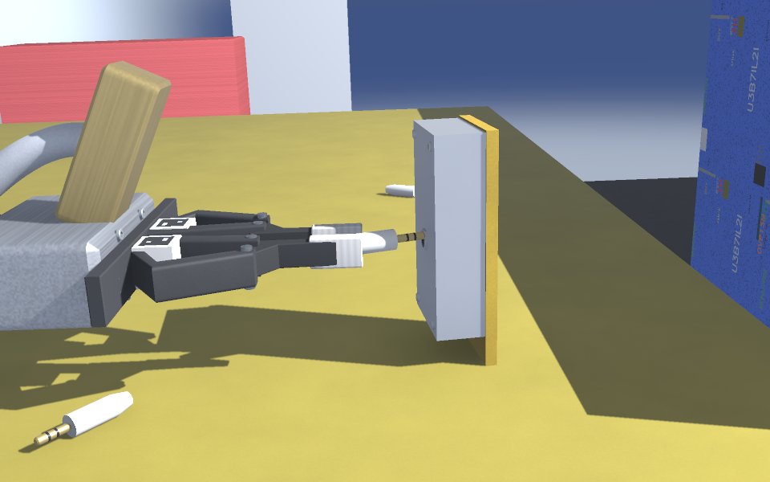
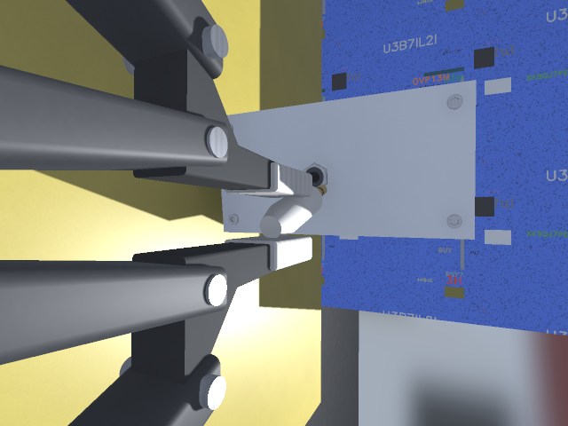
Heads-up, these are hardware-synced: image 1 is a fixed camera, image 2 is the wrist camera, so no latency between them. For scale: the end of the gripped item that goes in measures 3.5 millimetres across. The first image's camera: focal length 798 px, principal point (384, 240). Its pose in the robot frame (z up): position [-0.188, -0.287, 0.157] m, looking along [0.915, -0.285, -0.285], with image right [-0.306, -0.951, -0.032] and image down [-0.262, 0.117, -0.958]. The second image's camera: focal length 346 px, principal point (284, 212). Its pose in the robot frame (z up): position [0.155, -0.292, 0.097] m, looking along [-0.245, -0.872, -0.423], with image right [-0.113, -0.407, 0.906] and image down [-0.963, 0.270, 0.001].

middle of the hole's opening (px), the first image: (422, 239)
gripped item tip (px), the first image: (423, 235)
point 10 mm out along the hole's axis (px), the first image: (400, 241)
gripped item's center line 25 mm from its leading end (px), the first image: (370, 242)
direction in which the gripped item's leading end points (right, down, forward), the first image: [0.95, -0.13, 0.30]
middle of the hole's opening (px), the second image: (313, 177)
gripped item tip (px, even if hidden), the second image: (322, 189)
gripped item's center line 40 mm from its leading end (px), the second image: (272, 226)
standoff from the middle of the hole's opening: 0.3 mm
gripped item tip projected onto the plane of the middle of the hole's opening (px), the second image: (322, 189)
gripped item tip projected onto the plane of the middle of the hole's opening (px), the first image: (424, 235)
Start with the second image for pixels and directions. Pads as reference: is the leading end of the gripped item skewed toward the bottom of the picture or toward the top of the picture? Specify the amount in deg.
up, 17°
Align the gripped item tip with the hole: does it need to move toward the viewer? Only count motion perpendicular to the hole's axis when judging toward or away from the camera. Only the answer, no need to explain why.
no
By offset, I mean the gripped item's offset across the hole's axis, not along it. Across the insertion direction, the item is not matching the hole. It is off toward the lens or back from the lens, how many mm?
Toward the lens, 2.9 mm.
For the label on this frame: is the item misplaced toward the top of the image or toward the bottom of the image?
Bottom
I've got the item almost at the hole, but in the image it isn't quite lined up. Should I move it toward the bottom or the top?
top
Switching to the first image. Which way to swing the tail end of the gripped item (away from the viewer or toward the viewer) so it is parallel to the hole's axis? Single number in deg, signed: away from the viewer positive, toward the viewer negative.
10
